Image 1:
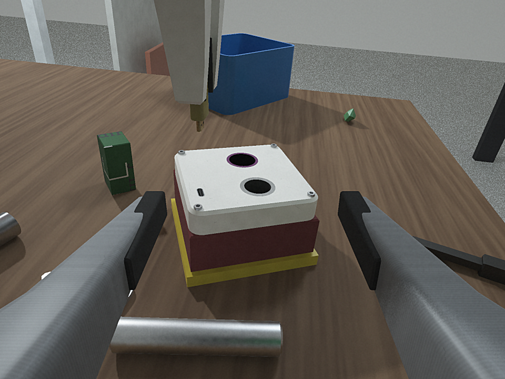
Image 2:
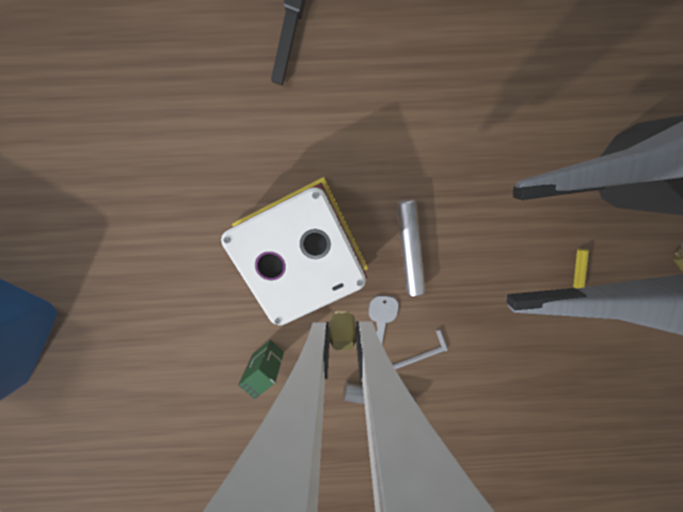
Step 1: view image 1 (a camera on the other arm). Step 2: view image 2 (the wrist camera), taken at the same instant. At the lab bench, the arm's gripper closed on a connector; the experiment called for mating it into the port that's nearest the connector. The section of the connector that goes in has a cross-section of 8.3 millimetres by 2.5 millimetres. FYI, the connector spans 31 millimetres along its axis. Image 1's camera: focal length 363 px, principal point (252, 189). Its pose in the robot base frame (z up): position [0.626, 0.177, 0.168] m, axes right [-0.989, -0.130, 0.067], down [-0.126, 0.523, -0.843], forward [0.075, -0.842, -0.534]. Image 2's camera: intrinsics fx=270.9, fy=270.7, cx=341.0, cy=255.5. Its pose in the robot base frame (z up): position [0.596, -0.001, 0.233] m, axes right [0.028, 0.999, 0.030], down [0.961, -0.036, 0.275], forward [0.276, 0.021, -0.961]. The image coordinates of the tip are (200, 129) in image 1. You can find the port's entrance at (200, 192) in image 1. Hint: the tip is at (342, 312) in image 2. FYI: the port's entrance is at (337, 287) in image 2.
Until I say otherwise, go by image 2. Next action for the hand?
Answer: Swing the connector's rear end 2° toward the viewer, pivoting on its tip. Roll it 25° anticlockwise, as seen from its rear end. Shift the connector 1.8 mm to the left and 0.8 mm away from the viewer. Then guide it straight in.
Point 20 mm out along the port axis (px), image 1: (200, 162)
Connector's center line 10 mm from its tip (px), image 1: (199, 111)
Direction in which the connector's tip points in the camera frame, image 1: [-0.03, 0.86, 0.51]
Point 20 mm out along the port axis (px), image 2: (338, 298)
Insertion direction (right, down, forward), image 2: [-0.03, -0.28, 0.96]
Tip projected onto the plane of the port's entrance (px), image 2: (340, 285)
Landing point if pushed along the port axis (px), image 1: (201, 194)
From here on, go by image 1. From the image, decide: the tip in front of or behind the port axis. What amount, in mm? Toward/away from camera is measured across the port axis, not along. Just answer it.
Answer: In front, 2.0 mm
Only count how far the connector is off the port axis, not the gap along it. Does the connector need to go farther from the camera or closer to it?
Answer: Farther from the camera, by 2.0 mm.
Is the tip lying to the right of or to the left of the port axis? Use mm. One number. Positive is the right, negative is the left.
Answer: 0.4
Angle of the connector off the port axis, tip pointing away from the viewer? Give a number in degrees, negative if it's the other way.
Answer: -2
